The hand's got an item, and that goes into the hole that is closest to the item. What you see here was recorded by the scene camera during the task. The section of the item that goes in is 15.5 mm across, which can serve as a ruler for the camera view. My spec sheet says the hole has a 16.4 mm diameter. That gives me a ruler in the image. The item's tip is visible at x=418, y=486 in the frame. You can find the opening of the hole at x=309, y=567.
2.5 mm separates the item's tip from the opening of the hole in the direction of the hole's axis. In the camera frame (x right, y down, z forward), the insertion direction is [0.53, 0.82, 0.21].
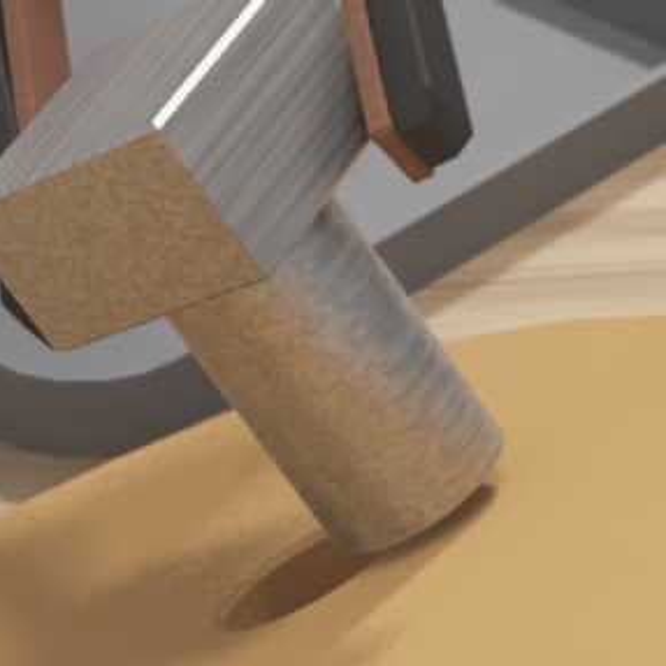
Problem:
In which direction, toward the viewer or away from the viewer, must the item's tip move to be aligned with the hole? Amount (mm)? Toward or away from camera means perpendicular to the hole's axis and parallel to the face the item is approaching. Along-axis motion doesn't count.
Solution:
5 mm away
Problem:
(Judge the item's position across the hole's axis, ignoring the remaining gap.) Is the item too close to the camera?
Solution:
Yes.
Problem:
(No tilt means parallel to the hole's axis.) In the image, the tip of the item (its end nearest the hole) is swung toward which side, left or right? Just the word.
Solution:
right
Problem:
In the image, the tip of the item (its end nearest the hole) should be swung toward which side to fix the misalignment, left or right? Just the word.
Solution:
left
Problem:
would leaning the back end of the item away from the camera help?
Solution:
yes
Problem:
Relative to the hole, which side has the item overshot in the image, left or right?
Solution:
Right
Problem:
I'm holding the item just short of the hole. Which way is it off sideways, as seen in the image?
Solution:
Right.
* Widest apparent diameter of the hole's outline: 205 px
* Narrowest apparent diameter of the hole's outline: 56 px
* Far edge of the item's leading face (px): x=396, y=456
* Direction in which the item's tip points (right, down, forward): [0.60, 0.74, 0.31]
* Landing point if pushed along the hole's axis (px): x=433, y=513
